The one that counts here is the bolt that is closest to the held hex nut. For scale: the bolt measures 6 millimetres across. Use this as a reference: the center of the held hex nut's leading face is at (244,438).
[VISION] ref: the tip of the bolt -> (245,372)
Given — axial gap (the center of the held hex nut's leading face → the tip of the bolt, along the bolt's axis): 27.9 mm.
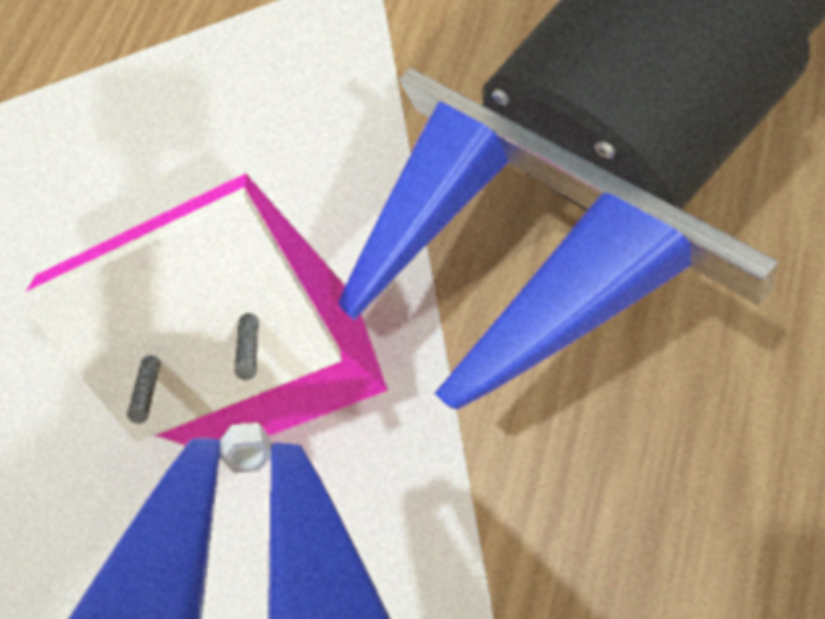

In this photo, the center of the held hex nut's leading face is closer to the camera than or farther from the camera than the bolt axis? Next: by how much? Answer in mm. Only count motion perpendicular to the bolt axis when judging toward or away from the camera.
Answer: 4 mm closer
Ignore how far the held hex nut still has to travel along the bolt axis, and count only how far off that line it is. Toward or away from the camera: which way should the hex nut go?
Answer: Away from the camera
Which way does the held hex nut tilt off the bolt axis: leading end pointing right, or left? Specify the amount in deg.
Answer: 9° left
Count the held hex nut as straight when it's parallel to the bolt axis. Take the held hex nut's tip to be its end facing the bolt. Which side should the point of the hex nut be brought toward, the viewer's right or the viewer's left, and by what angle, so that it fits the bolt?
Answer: The viewer's right, 9°
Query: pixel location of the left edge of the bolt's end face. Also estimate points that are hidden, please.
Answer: (233,371)
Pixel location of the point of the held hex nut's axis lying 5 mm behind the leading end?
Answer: (247,457)
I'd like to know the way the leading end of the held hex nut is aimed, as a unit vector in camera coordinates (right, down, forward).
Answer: [-0.14, -0.54, 0.83]
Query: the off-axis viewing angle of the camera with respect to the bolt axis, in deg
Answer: 39
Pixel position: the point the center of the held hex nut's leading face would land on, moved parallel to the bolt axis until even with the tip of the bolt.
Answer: (249,358)
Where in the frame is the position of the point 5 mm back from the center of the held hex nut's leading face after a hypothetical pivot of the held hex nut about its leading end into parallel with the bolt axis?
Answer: (243,455)
